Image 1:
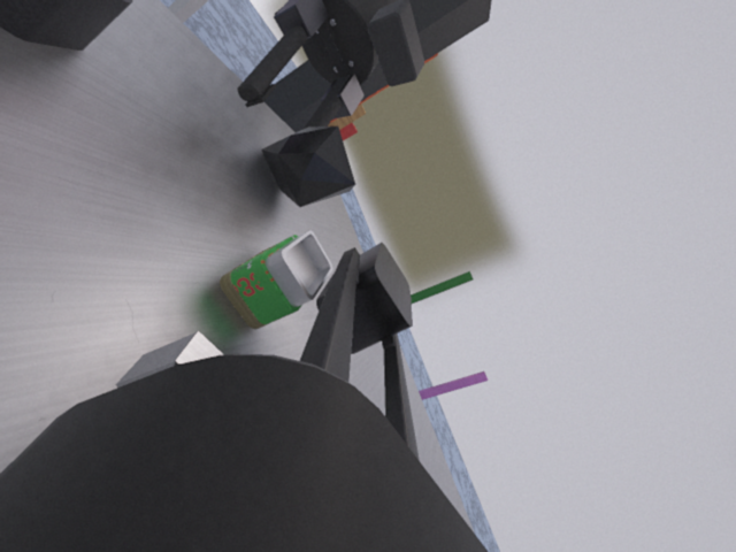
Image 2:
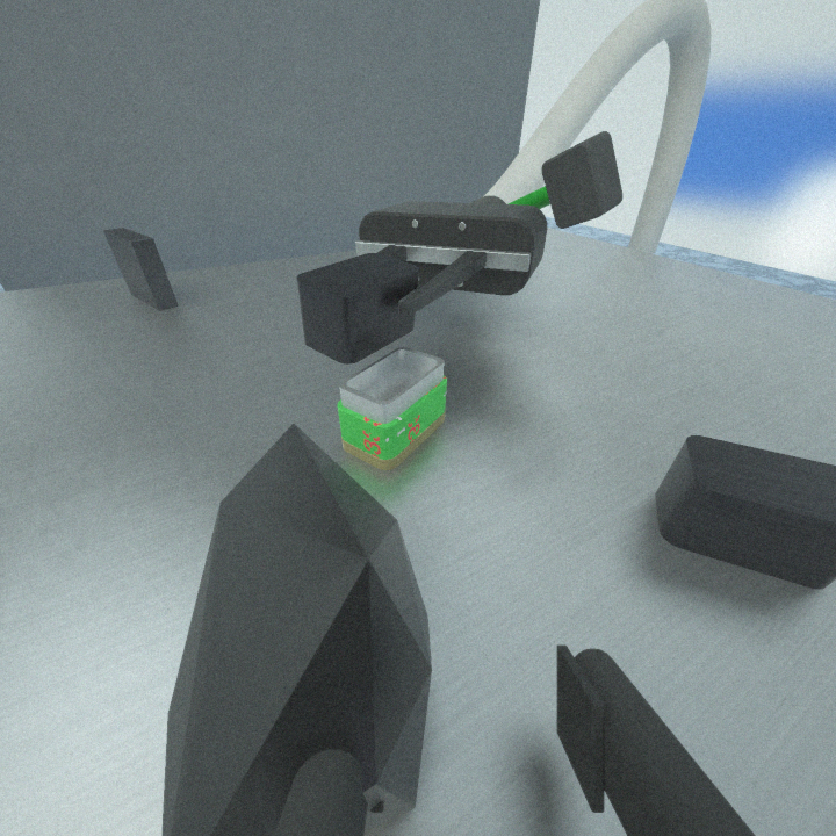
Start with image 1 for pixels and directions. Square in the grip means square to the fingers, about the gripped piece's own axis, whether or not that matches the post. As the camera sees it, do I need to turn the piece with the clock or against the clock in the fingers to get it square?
against
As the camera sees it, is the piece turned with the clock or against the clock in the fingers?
with
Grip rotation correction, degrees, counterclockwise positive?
+12.4°
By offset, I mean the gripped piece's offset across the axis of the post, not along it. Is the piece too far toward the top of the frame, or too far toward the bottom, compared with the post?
Too far toward the bottom
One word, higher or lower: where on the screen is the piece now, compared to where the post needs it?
lower
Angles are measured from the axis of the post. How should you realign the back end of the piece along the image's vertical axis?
Tilt it down
